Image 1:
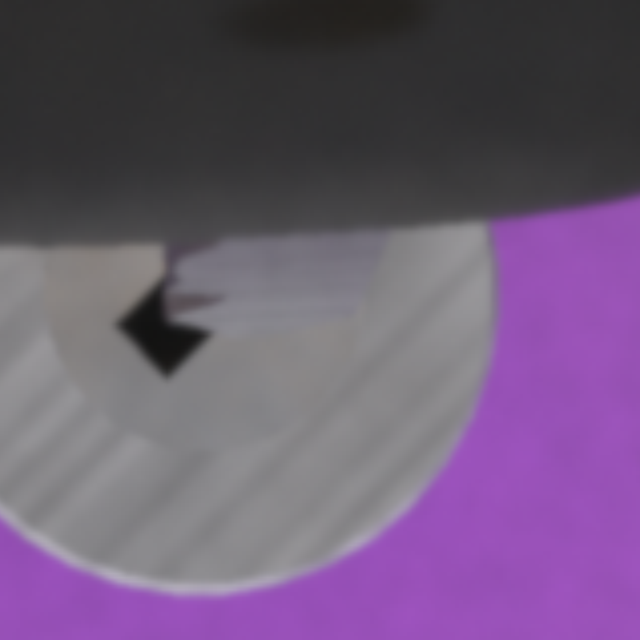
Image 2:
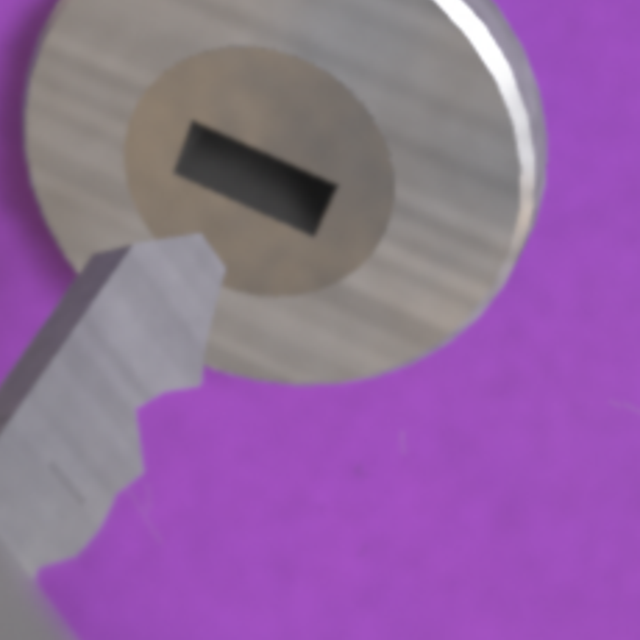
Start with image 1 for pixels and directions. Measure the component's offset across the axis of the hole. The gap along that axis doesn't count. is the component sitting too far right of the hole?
yes
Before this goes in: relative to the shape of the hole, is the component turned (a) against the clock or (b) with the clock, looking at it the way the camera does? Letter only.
b
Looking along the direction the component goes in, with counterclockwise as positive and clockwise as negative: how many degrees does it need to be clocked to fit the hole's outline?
41°
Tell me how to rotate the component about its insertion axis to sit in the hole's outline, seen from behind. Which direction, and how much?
Counterclockwise, 41 degrees
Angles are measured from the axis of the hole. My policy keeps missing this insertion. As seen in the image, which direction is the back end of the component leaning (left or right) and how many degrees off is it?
Left, 8 degrees
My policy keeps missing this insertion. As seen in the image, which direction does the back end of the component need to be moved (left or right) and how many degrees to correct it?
Right, 8 degrees
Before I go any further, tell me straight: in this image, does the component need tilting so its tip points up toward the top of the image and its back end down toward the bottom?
Yes
